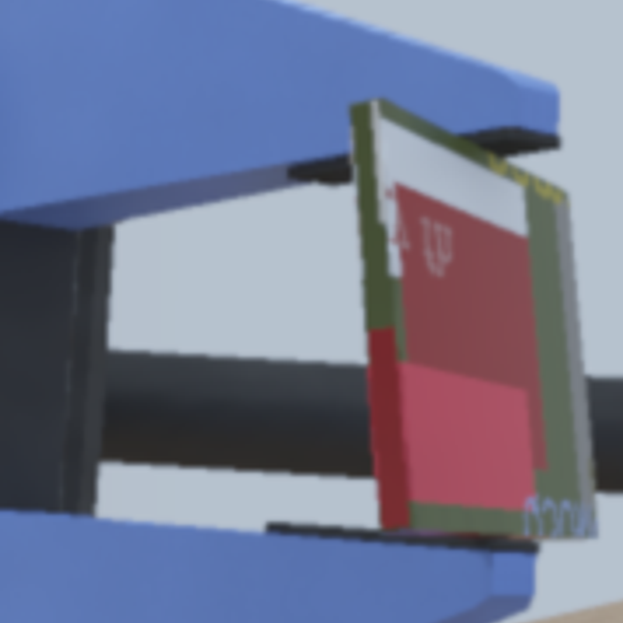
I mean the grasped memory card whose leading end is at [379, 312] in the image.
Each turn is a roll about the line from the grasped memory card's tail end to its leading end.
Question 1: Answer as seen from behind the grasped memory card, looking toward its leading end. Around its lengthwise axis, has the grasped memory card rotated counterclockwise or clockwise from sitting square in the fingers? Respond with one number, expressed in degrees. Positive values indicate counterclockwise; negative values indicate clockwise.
-8
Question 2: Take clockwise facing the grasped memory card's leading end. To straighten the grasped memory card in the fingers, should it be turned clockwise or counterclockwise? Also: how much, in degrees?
8° clockwise
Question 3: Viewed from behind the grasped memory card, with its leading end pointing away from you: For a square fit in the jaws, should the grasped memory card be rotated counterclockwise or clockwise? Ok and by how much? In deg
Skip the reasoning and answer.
8° counterclockwise
